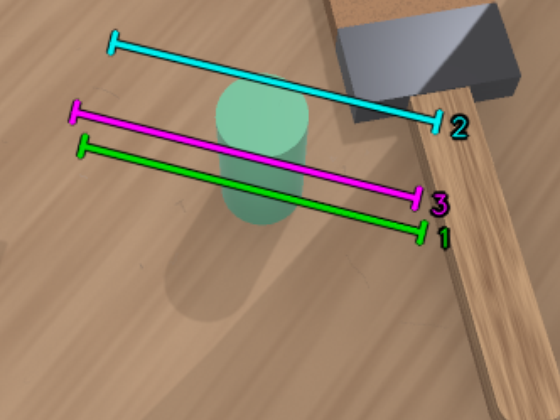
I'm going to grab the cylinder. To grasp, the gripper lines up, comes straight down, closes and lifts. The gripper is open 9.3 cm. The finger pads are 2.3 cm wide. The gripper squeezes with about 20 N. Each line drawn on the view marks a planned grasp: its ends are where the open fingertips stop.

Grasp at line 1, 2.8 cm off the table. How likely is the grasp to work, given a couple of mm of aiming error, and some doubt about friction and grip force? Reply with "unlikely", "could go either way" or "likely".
likely
